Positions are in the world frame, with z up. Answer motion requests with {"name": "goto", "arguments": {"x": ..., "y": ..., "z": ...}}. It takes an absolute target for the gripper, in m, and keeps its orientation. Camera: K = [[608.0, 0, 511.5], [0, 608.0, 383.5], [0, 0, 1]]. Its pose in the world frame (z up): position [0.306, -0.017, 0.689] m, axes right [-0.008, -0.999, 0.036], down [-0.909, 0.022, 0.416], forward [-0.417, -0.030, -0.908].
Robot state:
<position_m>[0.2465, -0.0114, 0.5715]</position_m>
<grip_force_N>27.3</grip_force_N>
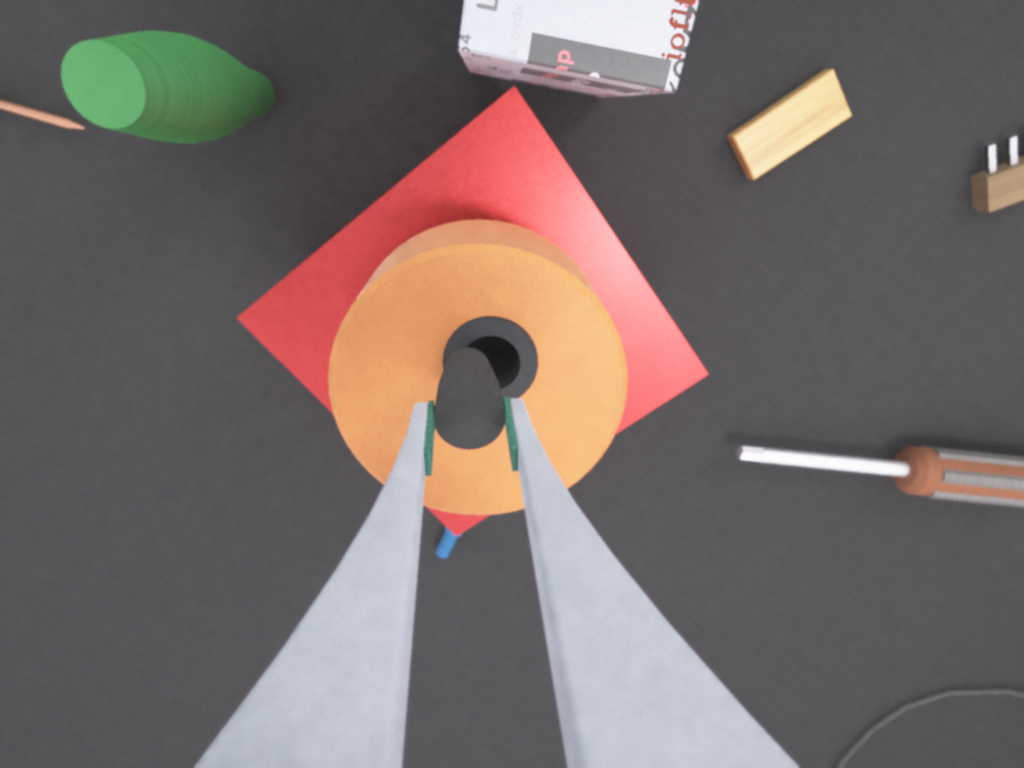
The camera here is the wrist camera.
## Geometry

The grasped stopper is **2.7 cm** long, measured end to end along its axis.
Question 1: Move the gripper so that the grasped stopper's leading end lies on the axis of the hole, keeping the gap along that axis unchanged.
{"name": "goto", "arguments": {"x": 0.2469, "y": -0.0171, "z": 0.5715}}
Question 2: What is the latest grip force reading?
27.3 N
